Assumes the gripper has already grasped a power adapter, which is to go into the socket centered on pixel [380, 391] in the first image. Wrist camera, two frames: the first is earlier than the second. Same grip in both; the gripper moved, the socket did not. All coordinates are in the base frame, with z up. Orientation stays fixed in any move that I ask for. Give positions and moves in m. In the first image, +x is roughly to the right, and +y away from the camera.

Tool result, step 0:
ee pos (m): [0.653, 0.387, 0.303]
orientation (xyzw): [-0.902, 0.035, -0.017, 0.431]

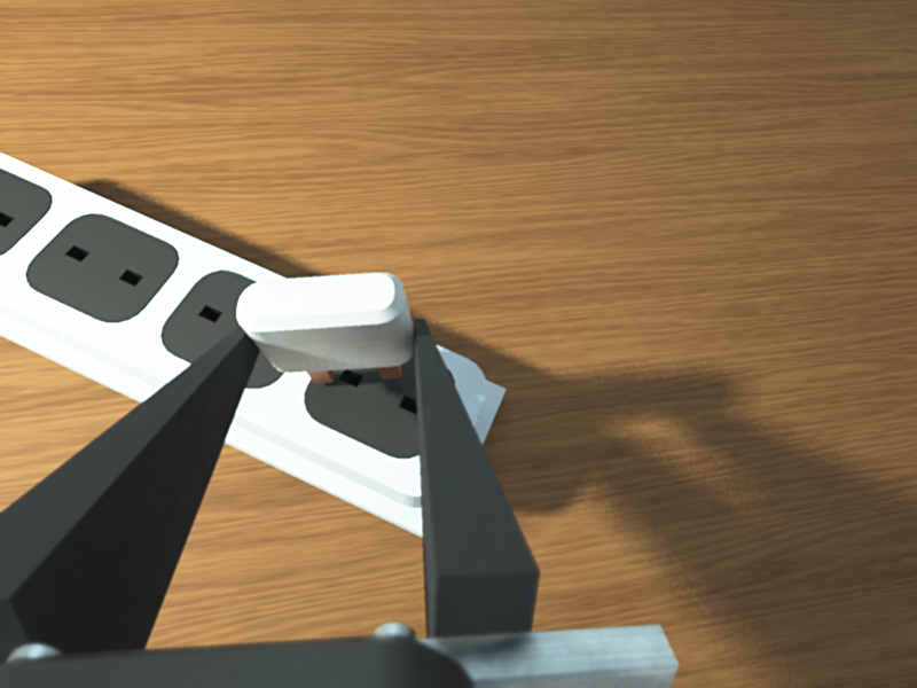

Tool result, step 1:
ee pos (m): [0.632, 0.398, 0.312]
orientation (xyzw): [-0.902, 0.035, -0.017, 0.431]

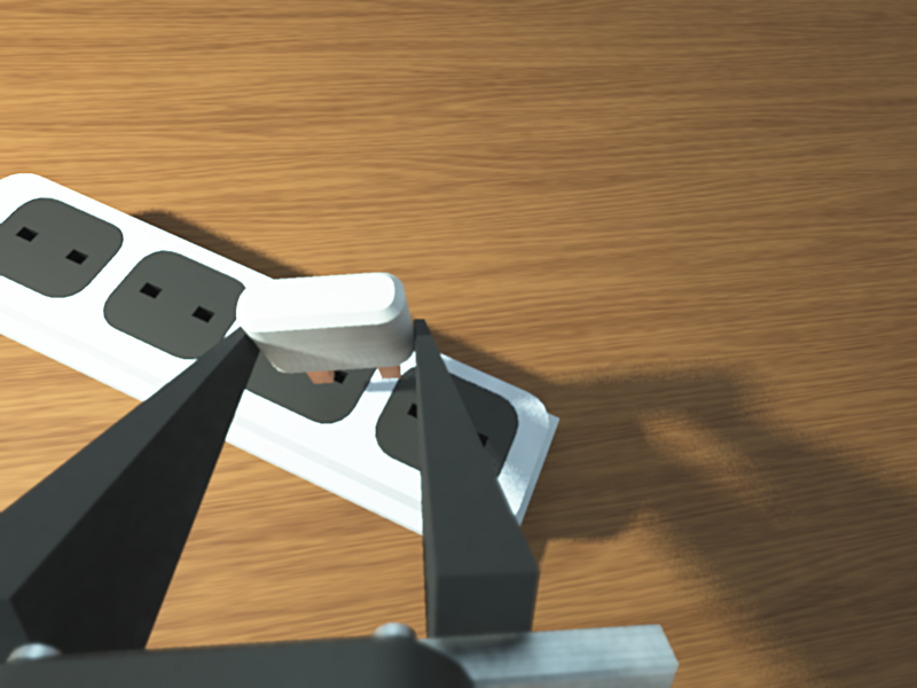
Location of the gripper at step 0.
[0.653, 0.387, 0.303]
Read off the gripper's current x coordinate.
0.632 m
